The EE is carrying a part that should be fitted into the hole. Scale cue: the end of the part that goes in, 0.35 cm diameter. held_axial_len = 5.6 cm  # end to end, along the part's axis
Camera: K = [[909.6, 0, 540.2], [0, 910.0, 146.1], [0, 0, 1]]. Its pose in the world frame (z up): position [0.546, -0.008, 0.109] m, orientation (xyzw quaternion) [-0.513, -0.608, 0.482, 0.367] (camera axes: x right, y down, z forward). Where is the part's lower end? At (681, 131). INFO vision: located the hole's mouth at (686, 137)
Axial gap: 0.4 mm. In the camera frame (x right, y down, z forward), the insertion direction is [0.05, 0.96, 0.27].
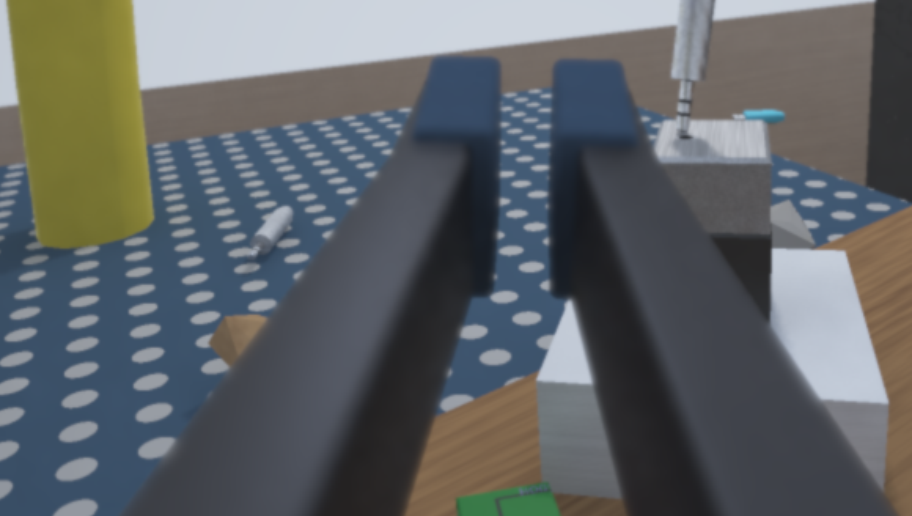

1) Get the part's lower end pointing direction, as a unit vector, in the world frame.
[0.21, -0.11, -0.97]

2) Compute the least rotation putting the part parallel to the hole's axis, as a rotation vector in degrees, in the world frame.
[6, 12, 0]

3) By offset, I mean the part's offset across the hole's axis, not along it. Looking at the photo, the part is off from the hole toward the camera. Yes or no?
No

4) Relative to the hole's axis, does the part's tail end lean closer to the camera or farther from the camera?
farther

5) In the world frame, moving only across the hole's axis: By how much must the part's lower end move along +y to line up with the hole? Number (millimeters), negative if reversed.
+1.4

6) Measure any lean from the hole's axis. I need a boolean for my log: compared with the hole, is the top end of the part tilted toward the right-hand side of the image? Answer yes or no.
yes

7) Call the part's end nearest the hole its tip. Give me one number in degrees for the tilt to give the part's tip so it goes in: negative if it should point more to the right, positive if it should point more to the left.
-7°
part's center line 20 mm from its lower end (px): (690, 57)
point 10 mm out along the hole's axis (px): (686, 100)
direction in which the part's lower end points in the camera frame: [-0.11, 0.99, 0.08]
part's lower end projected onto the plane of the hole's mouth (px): (681, 133)
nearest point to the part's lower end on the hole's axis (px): (686, 136)
